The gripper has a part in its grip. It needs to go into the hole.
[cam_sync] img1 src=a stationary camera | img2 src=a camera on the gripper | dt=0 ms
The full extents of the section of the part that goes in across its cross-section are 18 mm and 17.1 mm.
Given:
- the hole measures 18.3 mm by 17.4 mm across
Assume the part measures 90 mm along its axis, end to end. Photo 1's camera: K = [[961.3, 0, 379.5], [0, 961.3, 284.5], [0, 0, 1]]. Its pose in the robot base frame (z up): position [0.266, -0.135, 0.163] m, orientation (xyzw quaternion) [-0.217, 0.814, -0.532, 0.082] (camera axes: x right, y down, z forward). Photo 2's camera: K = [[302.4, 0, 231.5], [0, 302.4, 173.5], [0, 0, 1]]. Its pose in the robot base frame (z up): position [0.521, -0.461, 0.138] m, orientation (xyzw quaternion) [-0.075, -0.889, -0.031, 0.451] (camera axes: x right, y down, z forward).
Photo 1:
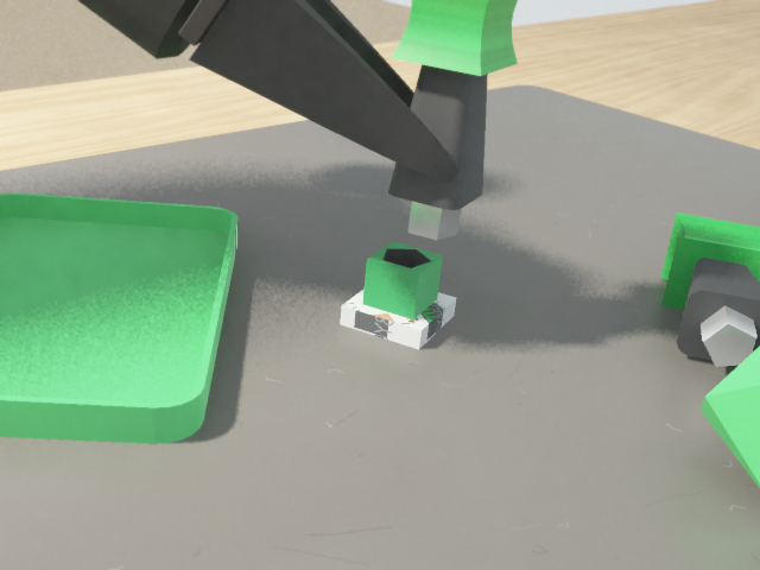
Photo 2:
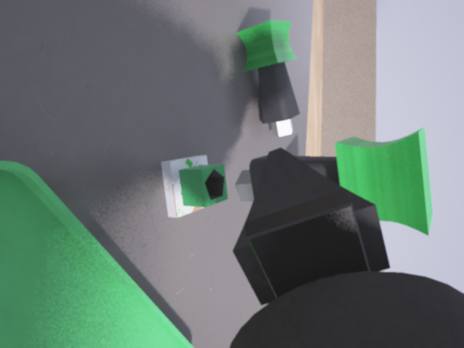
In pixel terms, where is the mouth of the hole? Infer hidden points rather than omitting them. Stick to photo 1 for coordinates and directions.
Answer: (405, 257)
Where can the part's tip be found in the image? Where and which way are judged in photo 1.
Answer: (430, 231)
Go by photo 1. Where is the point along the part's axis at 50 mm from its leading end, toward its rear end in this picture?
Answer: (451, 90)
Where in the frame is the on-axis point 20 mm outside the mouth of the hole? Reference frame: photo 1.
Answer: (411, 206)
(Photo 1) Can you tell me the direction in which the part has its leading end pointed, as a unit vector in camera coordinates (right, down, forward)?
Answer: [-0.12, 0.92, 0.37]
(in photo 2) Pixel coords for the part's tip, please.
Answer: (243, 186)
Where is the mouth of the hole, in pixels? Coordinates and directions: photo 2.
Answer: (215, 184)
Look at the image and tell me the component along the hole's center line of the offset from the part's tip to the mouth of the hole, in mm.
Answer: 13.5 mm
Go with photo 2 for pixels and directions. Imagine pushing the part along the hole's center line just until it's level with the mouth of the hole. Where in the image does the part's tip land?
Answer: (225, 186)
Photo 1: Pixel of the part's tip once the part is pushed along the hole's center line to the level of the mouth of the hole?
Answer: (425, 266)
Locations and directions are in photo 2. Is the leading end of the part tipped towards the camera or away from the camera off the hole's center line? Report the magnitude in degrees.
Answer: away, 1°
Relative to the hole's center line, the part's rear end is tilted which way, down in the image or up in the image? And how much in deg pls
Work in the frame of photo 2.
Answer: up, 3°
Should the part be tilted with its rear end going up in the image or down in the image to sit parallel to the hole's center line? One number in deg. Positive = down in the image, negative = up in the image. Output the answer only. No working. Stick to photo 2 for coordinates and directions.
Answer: +3
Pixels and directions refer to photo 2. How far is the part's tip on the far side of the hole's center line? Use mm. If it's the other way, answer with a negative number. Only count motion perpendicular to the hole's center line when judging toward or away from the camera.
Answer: +9.6
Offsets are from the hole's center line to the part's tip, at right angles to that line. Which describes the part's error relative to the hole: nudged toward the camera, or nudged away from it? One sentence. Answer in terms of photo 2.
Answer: It's nudged away from the camera.
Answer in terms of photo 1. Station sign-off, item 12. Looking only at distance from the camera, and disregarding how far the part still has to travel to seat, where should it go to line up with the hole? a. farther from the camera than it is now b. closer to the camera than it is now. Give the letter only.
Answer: a
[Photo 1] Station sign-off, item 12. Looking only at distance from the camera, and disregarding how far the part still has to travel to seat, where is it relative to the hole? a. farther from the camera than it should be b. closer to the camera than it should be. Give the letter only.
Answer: b
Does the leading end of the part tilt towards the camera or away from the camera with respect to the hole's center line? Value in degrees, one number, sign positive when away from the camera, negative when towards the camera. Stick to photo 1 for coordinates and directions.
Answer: -3
